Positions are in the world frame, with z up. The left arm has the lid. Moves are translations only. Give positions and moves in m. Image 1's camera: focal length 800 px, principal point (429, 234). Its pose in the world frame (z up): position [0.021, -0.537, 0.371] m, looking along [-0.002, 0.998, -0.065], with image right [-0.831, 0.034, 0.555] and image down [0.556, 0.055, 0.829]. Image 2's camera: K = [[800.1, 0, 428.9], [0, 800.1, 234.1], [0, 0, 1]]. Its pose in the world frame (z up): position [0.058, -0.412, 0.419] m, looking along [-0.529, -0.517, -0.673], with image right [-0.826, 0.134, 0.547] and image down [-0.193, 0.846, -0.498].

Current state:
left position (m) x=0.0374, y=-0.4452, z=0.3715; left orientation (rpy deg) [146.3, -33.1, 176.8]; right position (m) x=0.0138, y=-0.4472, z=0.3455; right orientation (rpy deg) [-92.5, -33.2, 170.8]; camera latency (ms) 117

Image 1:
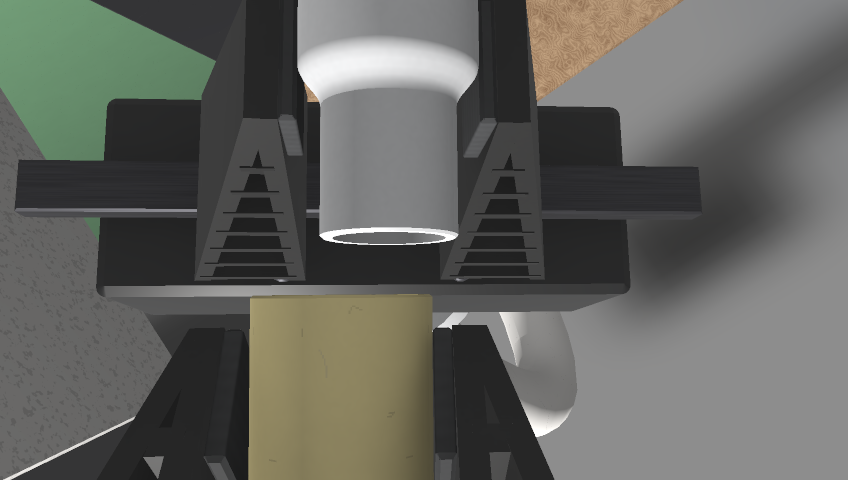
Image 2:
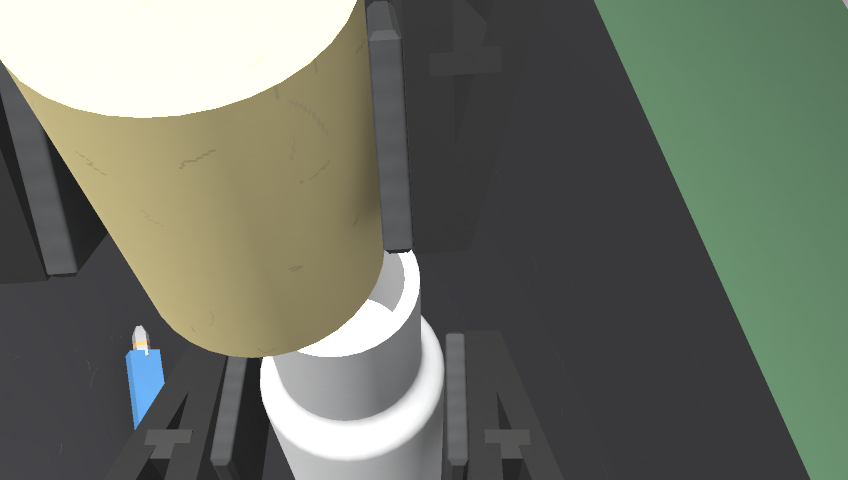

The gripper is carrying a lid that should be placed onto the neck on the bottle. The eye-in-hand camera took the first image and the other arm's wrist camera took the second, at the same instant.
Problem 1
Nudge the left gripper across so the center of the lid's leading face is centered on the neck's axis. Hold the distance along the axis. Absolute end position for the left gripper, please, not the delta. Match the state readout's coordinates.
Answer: x=0.0330, y=-0.4454, z=0.3744
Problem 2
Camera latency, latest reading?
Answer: 117 ms
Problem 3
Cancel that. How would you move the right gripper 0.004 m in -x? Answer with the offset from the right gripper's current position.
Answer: x=-0.0040, y=0.0000, z=0.0000
